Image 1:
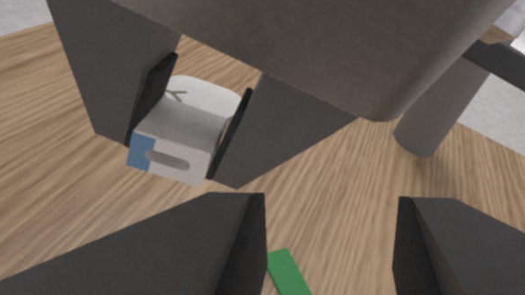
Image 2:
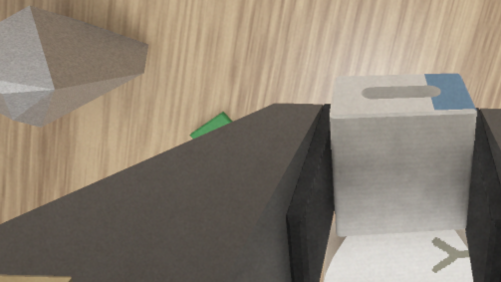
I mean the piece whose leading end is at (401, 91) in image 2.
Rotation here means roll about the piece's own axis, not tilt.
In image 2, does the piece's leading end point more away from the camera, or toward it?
toward
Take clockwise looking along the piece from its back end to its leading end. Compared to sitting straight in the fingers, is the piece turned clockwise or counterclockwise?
clockwise
